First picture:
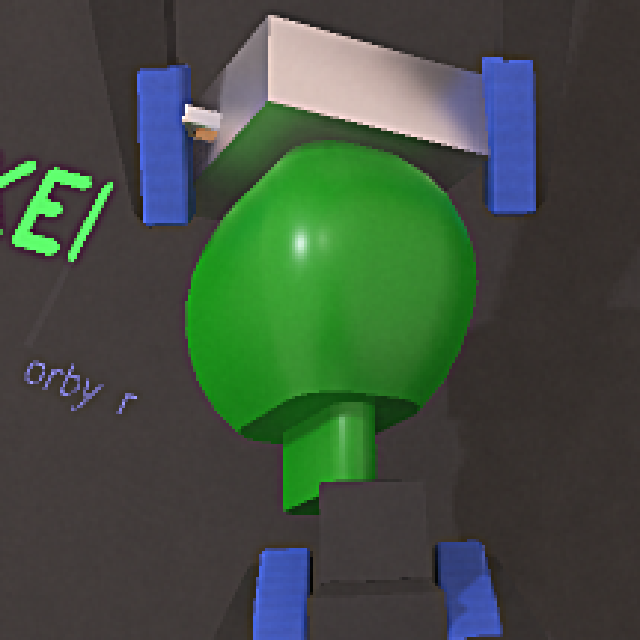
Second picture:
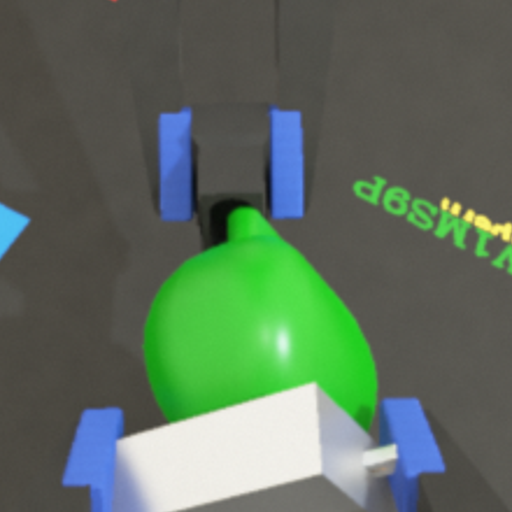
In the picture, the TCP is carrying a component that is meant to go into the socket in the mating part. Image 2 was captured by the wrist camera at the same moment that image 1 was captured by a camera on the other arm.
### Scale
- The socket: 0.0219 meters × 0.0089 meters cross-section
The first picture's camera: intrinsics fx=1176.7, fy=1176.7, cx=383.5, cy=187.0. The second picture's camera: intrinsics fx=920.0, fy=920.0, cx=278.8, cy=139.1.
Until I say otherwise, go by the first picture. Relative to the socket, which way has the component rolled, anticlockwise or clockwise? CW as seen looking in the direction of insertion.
anticlockwise

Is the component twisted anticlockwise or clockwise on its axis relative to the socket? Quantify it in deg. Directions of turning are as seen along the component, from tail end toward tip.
29 degrees anticlockwise

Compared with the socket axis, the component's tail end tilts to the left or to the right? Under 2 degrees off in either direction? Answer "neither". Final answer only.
neither

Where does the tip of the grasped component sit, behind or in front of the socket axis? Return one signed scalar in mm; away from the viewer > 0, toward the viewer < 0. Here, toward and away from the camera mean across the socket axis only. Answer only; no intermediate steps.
0

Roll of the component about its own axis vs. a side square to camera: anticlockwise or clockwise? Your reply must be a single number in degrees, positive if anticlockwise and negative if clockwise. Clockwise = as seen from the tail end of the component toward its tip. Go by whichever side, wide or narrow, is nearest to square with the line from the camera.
27

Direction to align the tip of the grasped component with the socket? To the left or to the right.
right

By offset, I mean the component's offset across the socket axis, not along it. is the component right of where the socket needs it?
no

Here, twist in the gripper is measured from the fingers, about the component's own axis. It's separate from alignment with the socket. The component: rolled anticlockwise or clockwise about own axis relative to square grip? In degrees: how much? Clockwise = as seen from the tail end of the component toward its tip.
29 degrees anticlockwise

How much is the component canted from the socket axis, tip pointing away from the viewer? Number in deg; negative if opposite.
0
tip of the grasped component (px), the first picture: (328, 502)
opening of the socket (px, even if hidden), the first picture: (370, 501)
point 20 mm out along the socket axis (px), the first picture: (365, 353)
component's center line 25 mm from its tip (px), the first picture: (326, 318)
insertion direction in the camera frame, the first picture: [0.04, 0.89, -0.45]
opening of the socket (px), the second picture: (232, 234)
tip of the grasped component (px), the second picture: (260, 234)
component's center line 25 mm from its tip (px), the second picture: (264, 346)
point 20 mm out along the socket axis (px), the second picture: (234, 322)
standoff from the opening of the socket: 0 mm
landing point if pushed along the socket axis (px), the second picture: (260, 233)
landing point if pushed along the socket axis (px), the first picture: (328, 503)
